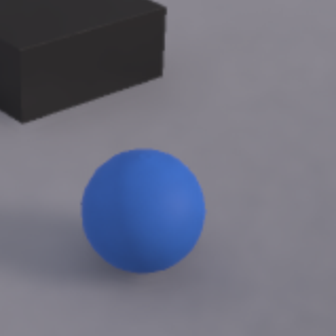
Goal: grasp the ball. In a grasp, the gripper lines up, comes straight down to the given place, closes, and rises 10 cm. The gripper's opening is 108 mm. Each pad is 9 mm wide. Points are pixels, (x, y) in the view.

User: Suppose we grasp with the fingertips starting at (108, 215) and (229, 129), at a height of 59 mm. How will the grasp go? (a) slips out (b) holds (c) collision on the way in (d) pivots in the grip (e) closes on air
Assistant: a
